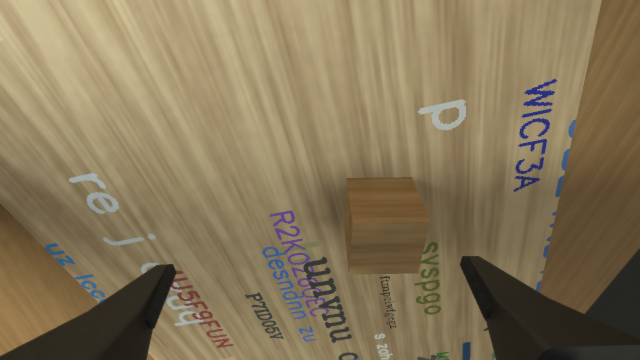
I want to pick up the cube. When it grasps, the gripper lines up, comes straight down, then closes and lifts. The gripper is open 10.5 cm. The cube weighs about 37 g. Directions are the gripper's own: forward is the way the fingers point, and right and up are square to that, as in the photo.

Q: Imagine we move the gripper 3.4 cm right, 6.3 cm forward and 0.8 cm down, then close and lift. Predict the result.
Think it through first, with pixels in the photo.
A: Open fingertips: (281, 182) and (479, 177)
Their height above the table: 2.1 cm
Way in: clear.
Between the pads: nothing. They close 1.0 cm to the side of it.
Answer: The fingers miss it, and close on air.
